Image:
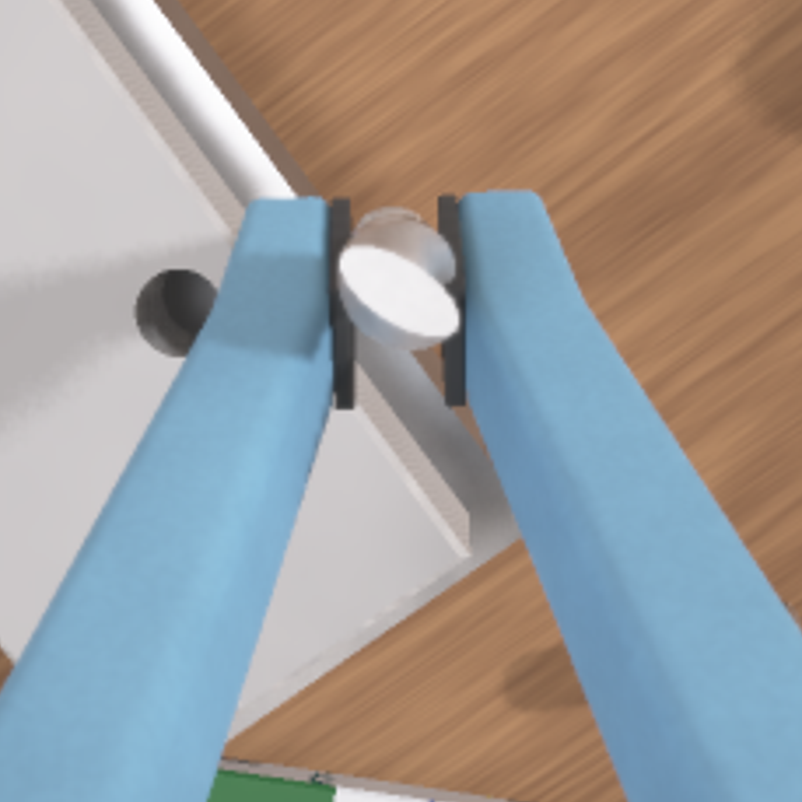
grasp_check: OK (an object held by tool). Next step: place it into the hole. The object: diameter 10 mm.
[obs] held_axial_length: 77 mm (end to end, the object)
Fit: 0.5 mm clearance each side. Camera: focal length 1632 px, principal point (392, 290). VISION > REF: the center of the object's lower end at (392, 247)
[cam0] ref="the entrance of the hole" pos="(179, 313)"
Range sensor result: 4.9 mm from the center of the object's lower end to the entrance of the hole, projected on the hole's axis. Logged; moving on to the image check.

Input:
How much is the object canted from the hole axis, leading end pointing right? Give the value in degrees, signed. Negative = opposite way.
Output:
-3
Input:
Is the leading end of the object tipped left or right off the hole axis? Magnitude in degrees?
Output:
left, 3 deg
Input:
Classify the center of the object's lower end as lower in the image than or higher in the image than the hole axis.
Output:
higher
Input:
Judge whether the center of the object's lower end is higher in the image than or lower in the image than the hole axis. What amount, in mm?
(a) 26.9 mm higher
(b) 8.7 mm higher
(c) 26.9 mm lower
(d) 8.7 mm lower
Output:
b
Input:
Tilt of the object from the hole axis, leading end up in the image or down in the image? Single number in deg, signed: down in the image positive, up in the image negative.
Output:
3
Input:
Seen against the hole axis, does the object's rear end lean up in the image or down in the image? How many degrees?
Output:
up, 3 deg
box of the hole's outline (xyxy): [135, 268, 223, 357]
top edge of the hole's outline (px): (178, 268)
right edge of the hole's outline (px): (223, 313)
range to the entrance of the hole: 20.3 cm
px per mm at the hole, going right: 8.1
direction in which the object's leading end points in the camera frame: [-0.01, -0.07, 1.00]
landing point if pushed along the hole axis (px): (393, 243)
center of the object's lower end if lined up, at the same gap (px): (172, 318)
